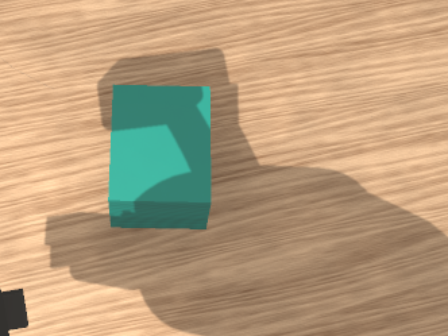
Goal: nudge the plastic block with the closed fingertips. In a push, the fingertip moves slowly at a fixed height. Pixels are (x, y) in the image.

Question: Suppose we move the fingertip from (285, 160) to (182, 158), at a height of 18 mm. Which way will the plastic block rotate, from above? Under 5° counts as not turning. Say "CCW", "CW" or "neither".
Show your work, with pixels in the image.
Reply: In the image, it goes mostly left.
The center of mass is at (160, 157).
The push's line passes through the center of mass.
Pushing left, through the center of mass, slides it with almost no turn.
Answer: neither
